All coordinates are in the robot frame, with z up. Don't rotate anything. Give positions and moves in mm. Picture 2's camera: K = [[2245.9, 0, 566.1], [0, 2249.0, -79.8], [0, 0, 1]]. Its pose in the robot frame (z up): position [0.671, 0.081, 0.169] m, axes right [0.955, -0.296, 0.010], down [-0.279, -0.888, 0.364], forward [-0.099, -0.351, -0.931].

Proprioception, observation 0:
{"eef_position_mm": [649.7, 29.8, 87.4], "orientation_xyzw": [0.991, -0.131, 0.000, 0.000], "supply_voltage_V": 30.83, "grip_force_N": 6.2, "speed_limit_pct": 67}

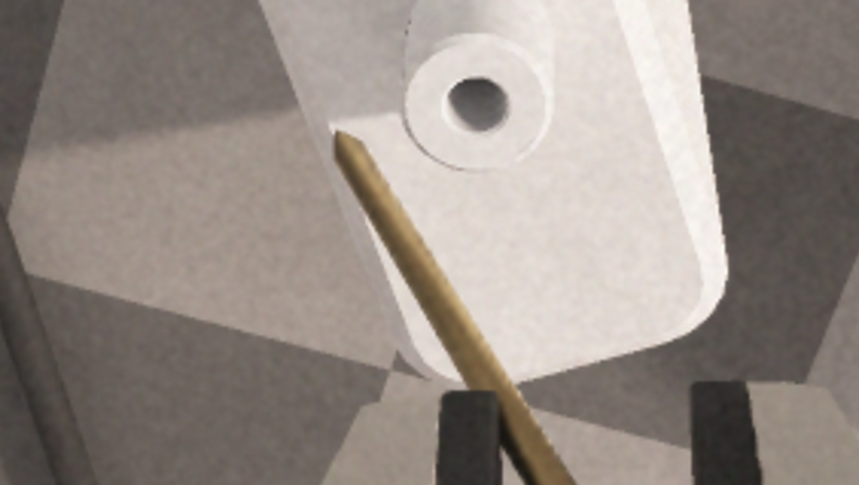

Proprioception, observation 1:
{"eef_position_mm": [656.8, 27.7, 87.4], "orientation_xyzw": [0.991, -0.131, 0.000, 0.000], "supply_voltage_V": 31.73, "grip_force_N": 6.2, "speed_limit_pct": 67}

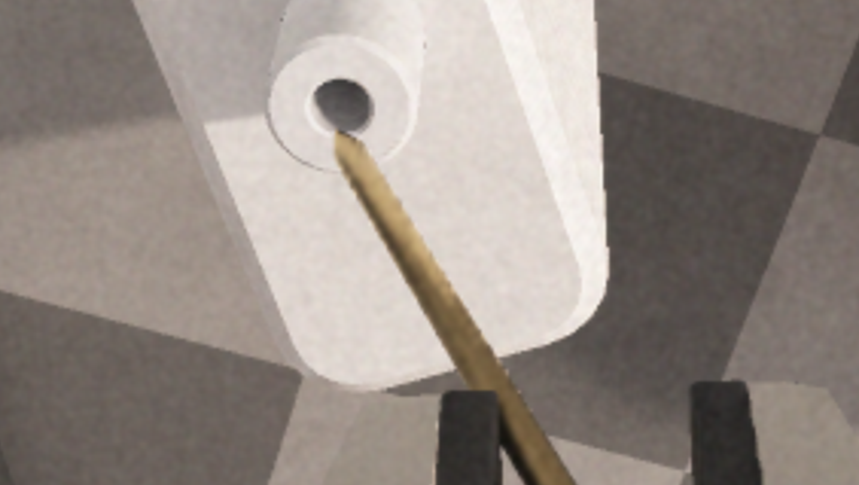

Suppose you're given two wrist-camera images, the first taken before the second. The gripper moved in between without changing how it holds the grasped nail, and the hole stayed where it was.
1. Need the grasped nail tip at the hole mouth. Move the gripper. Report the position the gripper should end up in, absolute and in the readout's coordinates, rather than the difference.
[656.9, 28.0, 85.2]
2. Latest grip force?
6.2 N
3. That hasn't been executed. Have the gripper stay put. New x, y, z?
[656.8, 27.7, 87.4]
